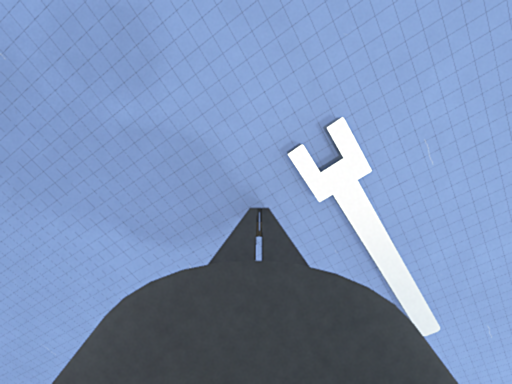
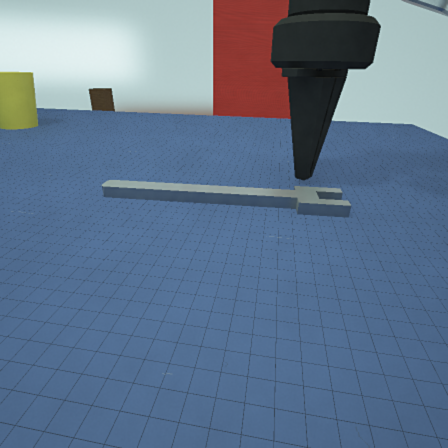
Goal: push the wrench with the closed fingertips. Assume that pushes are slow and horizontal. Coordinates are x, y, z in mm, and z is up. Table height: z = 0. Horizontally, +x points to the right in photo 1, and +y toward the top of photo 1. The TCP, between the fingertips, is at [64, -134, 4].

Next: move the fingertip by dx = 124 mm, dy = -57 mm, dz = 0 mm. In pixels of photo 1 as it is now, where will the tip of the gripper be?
[414, 280]

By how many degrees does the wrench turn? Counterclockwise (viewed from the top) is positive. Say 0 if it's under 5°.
13

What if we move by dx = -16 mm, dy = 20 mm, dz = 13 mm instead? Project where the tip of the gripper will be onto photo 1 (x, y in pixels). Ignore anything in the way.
[234, 193]

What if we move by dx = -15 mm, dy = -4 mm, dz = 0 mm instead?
[237, 218]
